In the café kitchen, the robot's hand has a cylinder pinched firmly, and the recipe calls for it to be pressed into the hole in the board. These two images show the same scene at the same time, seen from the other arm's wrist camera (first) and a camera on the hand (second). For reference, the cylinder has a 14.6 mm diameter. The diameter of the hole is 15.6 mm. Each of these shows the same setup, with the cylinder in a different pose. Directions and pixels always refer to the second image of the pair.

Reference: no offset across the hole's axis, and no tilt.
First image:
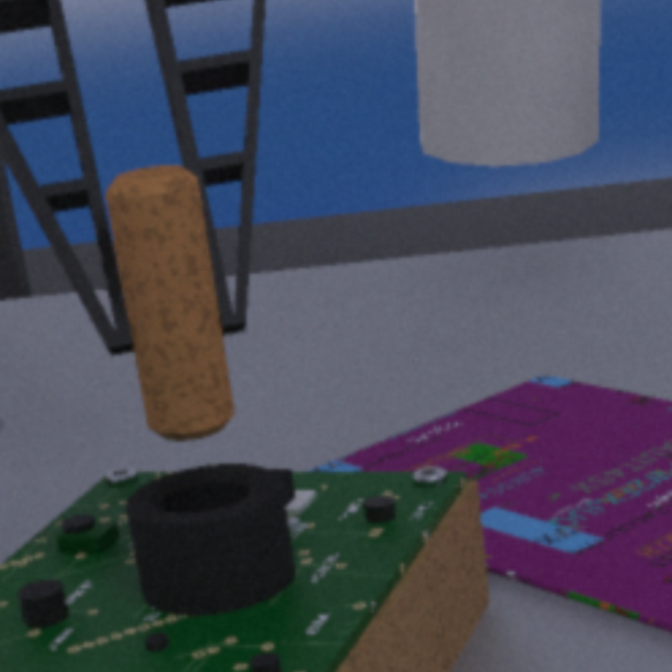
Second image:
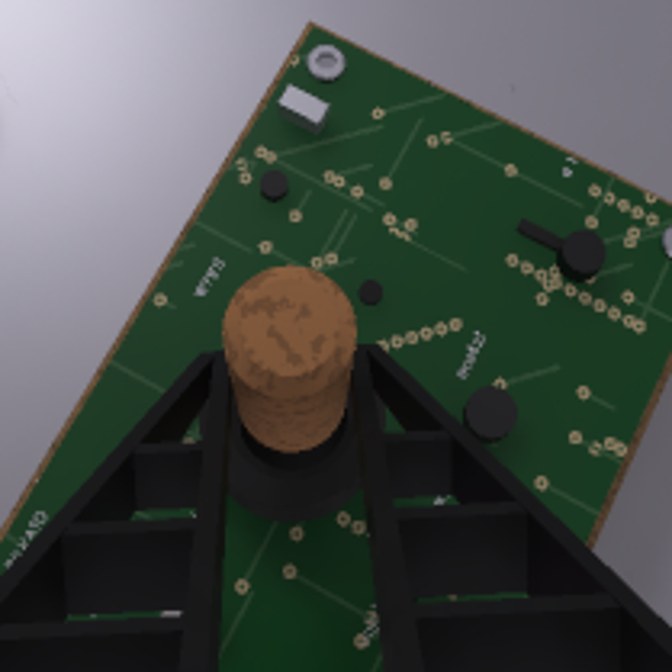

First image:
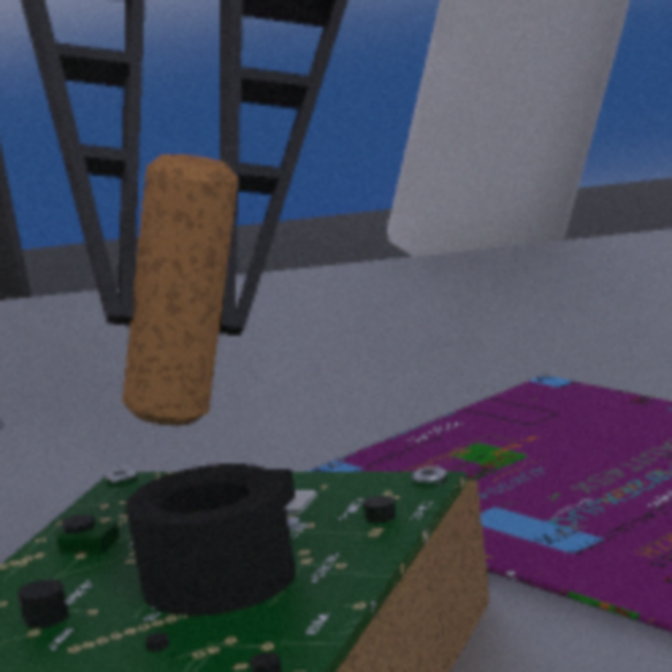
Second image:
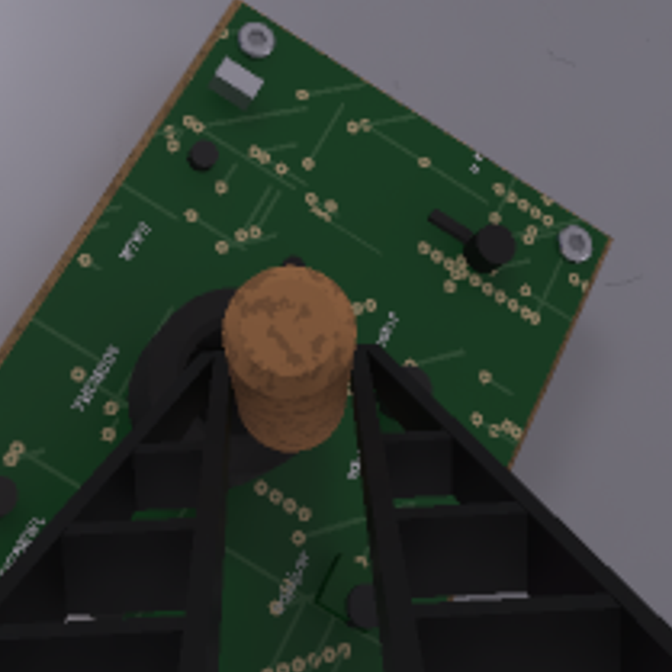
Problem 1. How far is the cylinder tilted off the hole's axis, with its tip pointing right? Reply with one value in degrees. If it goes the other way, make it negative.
16

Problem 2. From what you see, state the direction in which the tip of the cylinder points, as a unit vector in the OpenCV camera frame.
[-0.03, 0.40, 0.92]

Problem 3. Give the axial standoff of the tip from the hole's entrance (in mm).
13 mm
